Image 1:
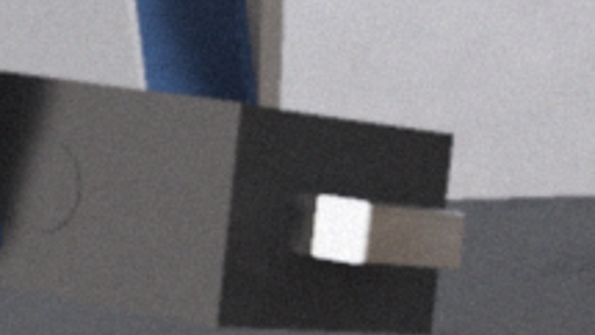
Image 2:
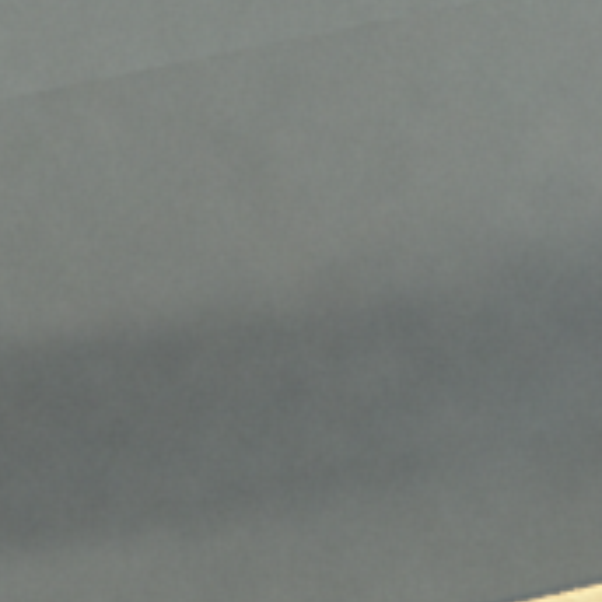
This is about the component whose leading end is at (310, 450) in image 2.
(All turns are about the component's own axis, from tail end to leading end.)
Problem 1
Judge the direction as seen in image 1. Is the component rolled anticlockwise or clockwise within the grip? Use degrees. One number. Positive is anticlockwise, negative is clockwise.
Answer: -15.7
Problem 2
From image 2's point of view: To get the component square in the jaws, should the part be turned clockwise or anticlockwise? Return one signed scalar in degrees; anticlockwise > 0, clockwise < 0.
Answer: -15.7
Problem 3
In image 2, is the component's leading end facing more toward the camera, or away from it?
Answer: Away
